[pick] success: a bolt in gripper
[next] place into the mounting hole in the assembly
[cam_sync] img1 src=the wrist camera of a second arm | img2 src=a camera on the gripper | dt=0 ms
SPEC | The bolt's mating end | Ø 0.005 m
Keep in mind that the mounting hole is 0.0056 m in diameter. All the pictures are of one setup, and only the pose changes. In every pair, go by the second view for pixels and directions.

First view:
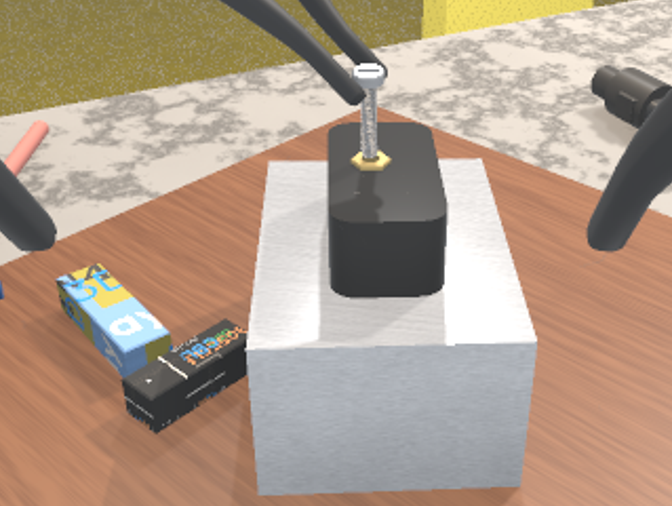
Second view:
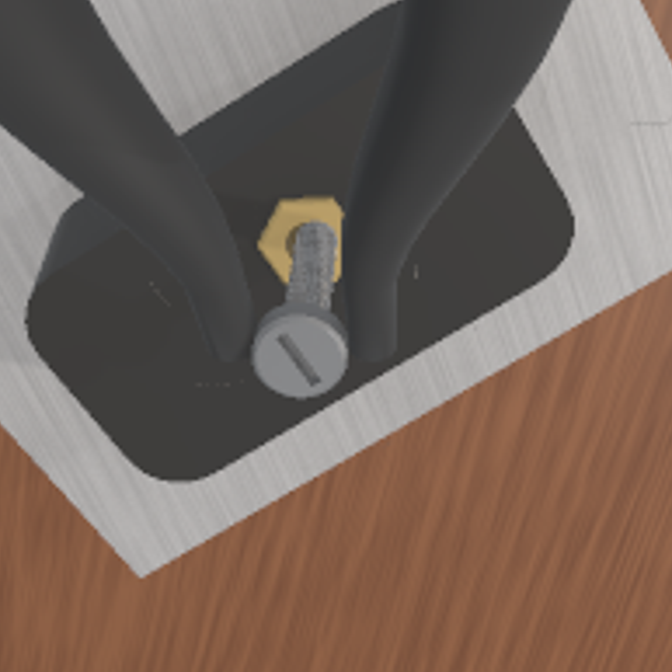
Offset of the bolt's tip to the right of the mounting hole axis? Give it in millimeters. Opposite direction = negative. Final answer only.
1.0
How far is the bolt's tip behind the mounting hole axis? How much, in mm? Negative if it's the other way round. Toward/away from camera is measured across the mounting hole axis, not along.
-0.8
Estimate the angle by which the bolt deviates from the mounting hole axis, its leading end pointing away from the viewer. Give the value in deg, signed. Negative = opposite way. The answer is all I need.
-2.0
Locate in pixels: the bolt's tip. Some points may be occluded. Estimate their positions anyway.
(317, 239)

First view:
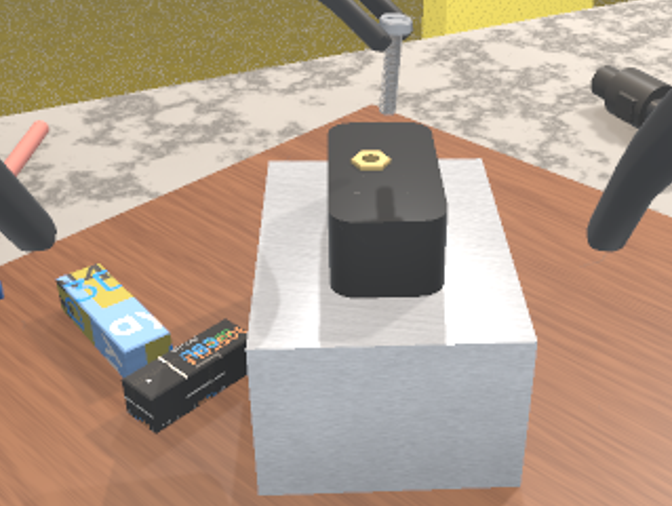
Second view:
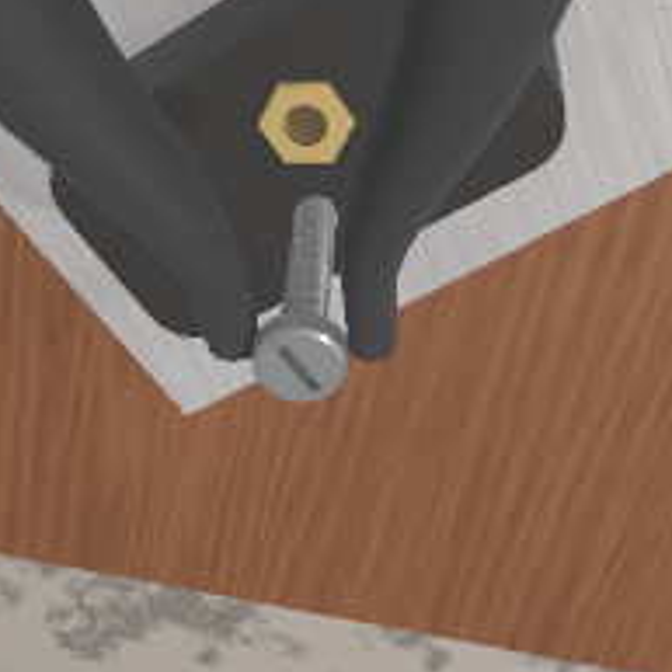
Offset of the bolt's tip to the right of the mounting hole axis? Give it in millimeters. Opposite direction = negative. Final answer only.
3.6
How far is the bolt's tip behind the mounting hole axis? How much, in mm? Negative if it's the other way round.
3.4
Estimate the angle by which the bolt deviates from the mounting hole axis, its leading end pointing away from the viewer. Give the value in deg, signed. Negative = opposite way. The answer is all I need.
-3.1
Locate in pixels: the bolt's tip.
(316, 213)

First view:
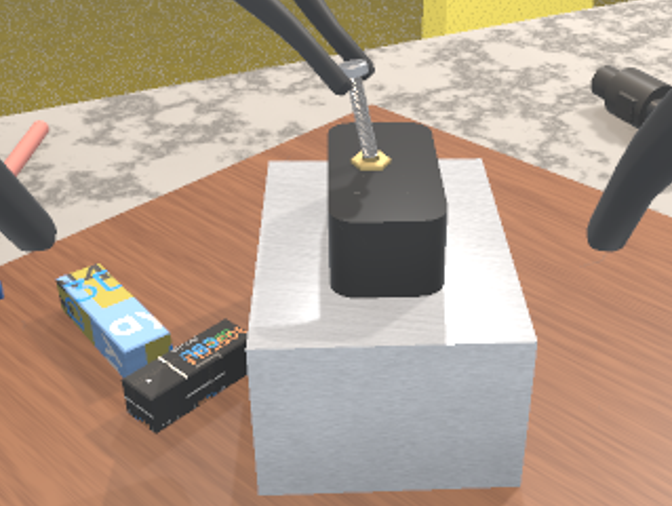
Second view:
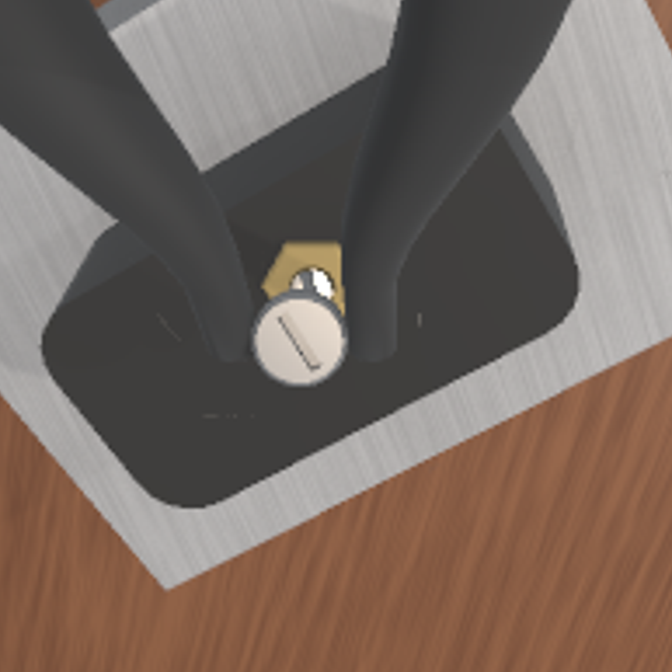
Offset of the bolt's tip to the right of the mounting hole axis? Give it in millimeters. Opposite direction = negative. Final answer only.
0.0
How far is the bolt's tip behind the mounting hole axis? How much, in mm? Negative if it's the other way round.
-0.1
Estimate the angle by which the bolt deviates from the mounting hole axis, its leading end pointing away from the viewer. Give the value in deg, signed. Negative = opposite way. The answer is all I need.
14.4
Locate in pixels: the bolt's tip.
(311, 290)

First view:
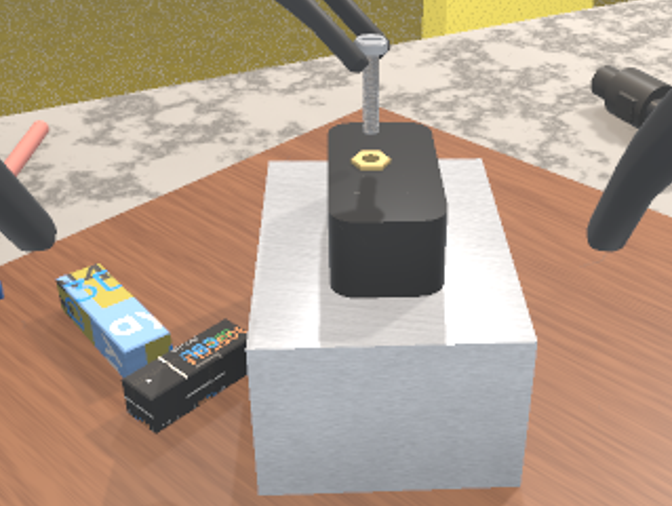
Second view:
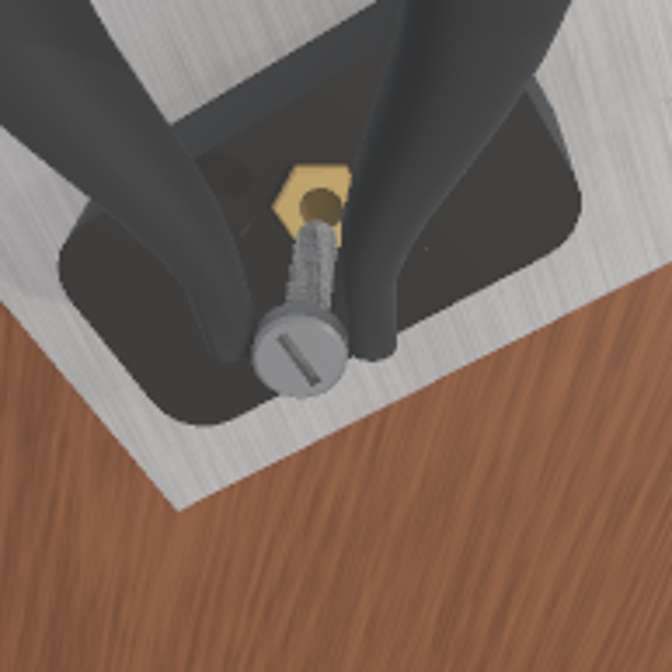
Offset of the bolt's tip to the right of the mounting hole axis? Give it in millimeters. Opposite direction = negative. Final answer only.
0.0
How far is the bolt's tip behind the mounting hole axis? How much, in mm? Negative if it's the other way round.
0.0
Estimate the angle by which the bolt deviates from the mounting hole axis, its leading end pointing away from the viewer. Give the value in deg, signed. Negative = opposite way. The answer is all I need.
0.0
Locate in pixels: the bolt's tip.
(317, 239)

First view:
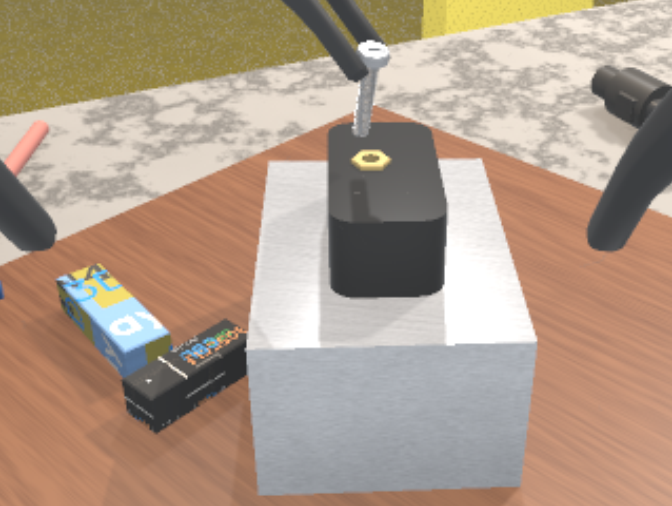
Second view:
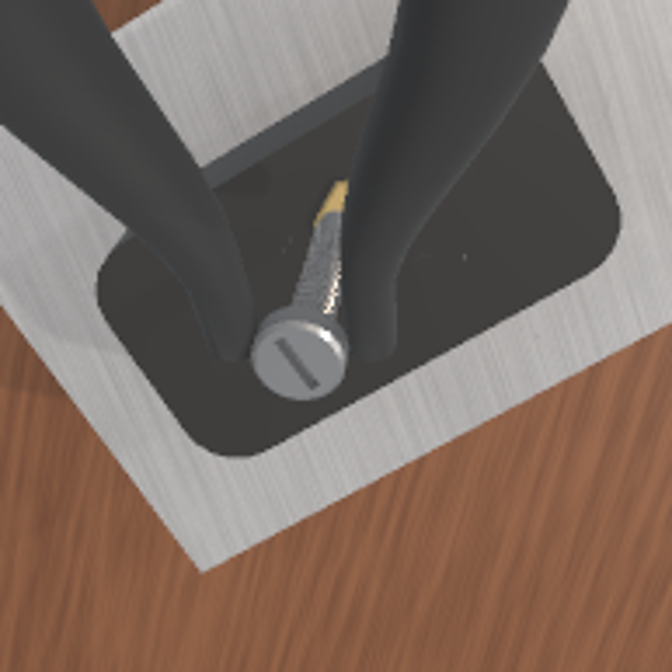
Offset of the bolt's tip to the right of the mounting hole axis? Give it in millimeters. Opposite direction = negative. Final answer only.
-2.8
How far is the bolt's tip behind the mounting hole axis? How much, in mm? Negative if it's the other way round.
-1.9
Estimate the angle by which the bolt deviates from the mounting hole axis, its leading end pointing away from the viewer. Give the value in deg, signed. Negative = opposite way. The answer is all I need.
-12.7
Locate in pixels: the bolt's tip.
(338, 227)
